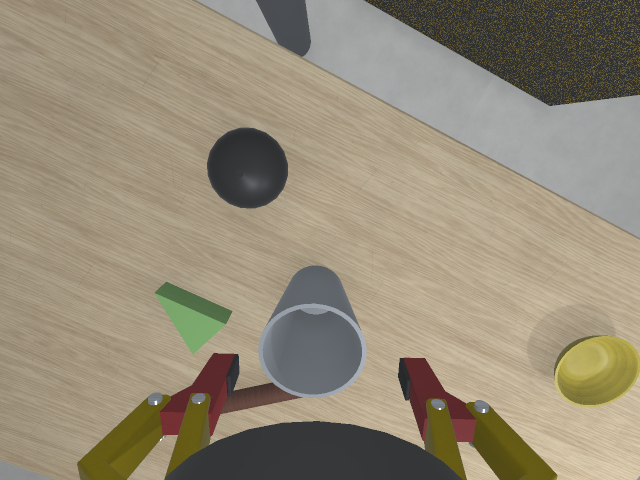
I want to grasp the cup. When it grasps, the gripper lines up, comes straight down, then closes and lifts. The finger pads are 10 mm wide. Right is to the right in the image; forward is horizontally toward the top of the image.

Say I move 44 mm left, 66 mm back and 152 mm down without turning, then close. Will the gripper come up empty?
No
